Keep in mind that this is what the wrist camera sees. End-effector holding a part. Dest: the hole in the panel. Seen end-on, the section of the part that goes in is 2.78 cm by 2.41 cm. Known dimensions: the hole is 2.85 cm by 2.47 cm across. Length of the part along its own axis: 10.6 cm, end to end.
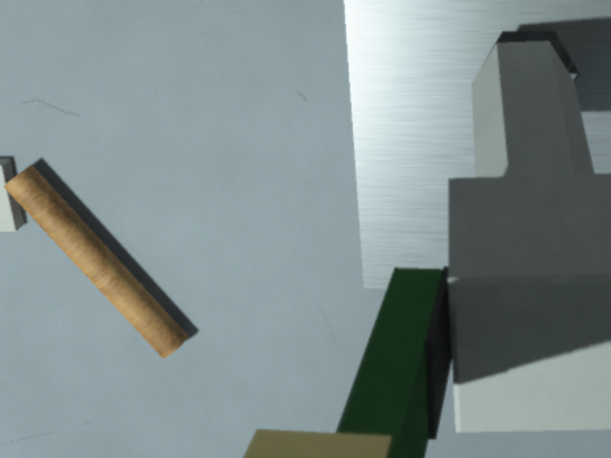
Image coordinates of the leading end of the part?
(522, 81)
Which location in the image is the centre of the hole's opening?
(528, 74)
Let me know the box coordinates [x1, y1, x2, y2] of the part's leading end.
[474, 41, 570, 120]
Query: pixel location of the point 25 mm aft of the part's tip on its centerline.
(528, 129)
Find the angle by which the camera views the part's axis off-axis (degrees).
29
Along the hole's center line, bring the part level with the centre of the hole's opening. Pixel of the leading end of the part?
(523, 74)
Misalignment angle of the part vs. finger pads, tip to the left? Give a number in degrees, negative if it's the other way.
6
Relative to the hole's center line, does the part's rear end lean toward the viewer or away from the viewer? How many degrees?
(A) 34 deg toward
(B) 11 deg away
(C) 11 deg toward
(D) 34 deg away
B
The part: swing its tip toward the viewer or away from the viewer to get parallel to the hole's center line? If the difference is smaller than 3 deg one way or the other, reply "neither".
Away
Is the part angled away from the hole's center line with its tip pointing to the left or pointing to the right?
Left
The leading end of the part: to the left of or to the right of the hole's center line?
Left
